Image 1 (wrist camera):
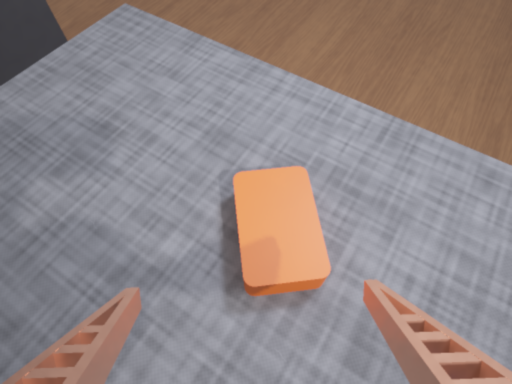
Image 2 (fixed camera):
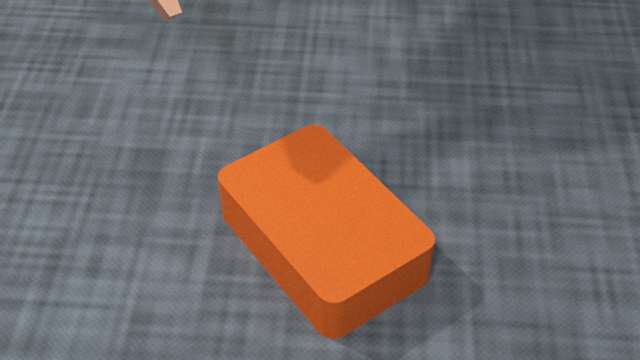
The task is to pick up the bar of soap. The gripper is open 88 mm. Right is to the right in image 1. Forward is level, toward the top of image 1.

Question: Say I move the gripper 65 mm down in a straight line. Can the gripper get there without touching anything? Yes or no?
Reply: Yes
